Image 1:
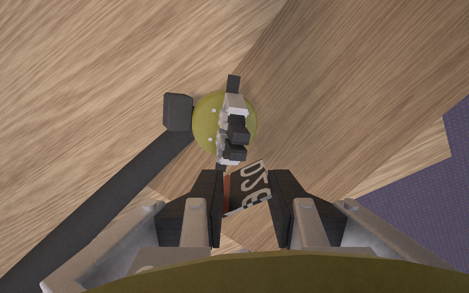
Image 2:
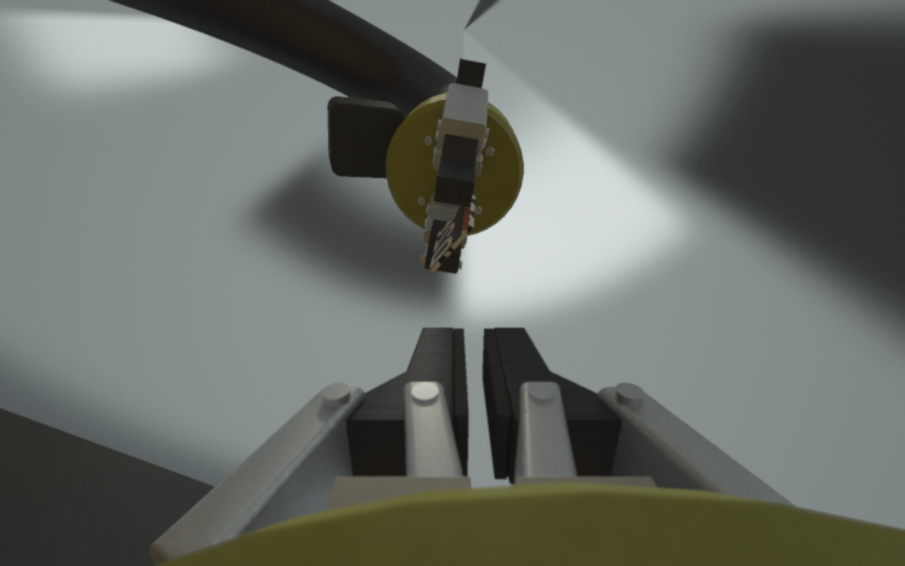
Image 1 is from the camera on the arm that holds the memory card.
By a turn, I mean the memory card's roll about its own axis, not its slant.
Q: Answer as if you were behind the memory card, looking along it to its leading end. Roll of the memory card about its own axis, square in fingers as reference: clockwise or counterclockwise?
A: Counterclockwise
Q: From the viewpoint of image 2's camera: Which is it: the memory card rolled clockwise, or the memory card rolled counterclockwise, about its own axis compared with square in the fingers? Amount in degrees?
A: Clockwise, 29°
